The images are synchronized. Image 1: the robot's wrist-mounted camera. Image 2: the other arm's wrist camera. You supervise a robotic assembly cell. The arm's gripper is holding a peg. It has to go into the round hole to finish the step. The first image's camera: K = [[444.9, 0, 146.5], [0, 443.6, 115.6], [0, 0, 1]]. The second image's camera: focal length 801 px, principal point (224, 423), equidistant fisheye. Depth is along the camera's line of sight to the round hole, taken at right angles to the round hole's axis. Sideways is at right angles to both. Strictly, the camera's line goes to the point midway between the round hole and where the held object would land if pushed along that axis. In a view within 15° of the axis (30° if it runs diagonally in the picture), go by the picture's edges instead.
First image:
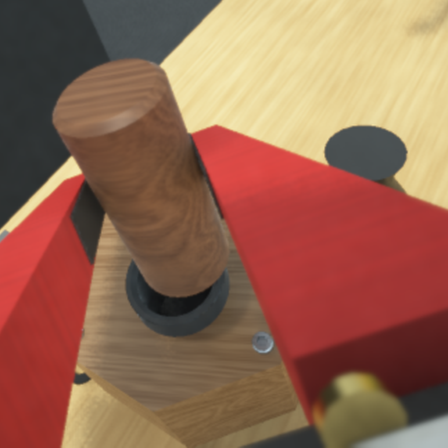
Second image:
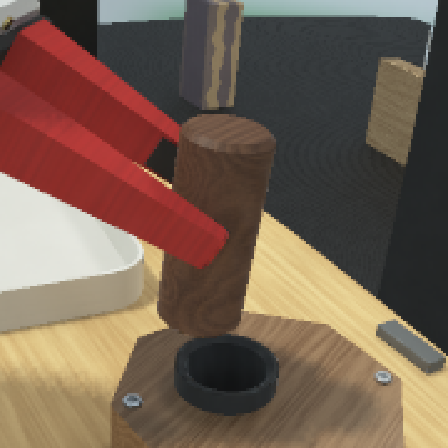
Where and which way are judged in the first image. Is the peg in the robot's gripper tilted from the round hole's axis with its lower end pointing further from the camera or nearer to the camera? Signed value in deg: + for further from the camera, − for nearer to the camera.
-4
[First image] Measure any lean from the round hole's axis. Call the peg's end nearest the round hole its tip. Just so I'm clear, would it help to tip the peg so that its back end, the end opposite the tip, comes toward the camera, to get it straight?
Yes
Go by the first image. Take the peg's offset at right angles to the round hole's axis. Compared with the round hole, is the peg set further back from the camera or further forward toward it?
Further forward
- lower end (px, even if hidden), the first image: (185, 257)
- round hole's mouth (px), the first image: (173, 273)
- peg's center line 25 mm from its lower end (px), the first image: (161, 206)
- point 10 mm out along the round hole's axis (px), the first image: (165, 259)
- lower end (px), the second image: (198, 316)
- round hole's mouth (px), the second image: (227, 362)
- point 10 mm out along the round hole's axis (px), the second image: (229, 339)
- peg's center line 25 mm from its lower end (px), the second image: (209, 251)
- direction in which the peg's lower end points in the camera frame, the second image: [-0.15, 0.74, 0.65]
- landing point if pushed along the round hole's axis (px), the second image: (194, 370)
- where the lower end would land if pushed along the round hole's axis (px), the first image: (202, 292)
